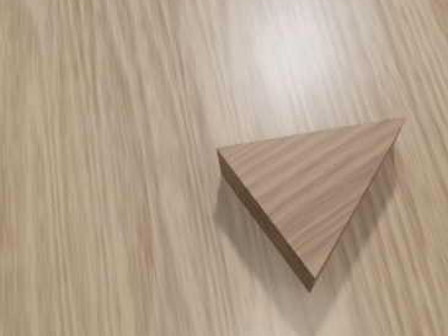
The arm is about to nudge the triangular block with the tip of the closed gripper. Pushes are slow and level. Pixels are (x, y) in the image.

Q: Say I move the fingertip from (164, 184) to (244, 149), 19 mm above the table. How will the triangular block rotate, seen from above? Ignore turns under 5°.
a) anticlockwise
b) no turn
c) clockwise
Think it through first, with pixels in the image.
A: In the image, it goes mostly right.
The center of mass is at (311, 189). Projected to the push's height, it's at (312, 181).
The push's line passes above the center of mass.
Pushing right, above the center of mass, turns it clockwise.
Answer: c
